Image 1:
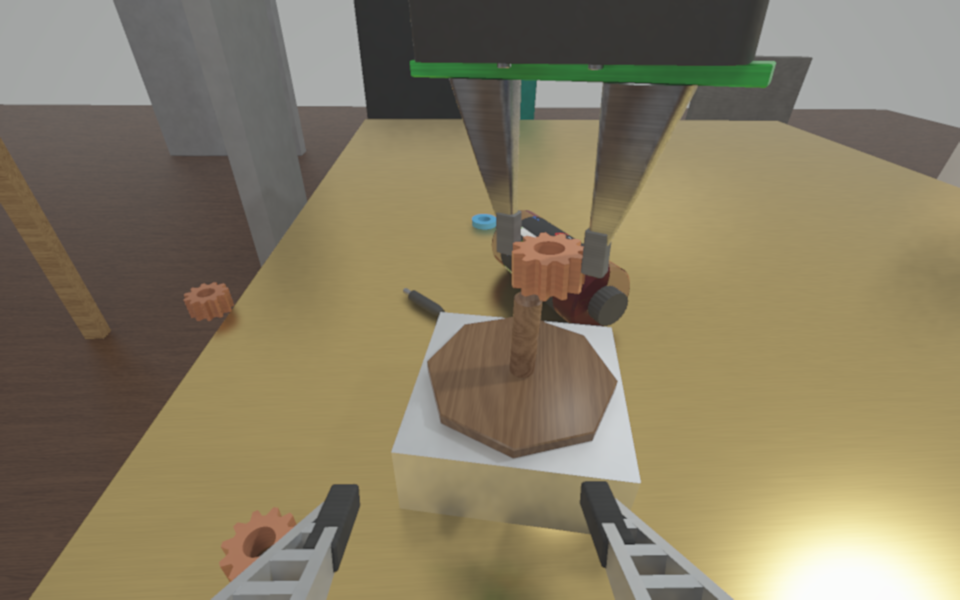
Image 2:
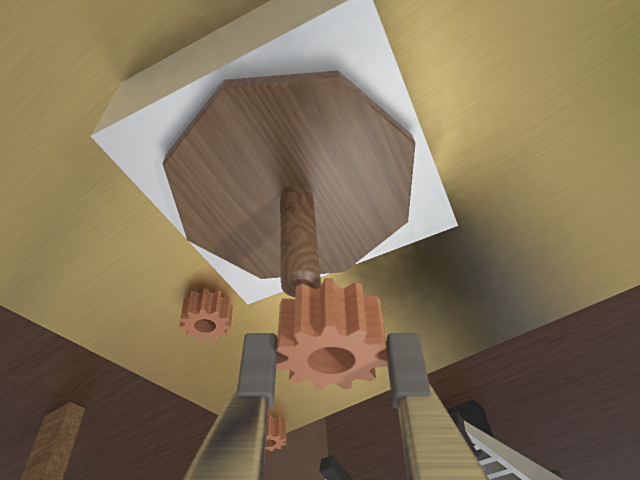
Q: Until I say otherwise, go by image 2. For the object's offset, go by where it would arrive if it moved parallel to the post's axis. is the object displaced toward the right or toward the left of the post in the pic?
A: toward the right

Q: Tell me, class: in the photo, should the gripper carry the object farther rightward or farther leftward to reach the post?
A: It should carry it farther leftward.

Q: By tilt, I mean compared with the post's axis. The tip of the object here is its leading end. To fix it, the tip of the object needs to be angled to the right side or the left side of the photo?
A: It needs to be angled to the left side.
